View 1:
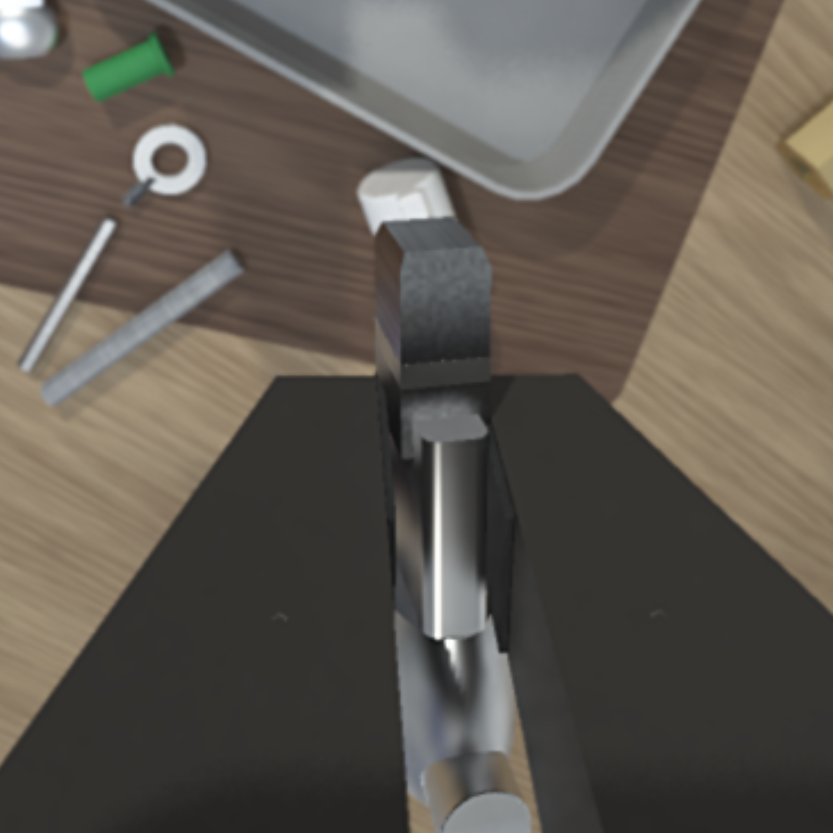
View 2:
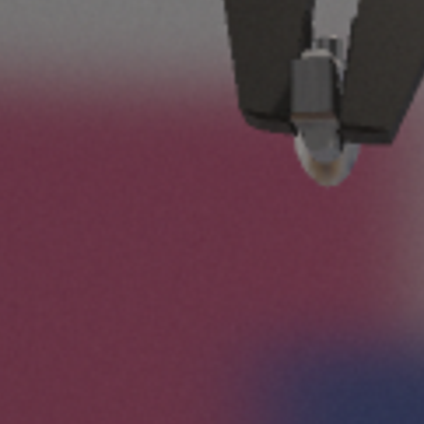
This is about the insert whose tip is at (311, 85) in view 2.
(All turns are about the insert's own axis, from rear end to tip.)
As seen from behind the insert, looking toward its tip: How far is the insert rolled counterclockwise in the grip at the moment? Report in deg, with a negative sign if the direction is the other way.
-9
